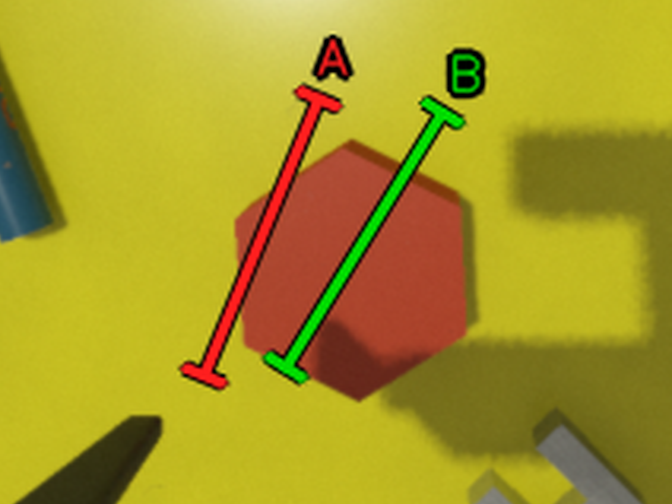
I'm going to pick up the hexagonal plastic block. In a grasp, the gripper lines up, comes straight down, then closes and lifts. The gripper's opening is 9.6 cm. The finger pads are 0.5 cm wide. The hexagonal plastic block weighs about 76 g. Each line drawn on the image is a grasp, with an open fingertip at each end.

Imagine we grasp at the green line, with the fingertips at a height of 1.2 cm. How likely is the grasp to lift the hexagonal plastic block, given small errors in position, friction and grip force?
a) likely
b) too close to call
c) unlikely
a
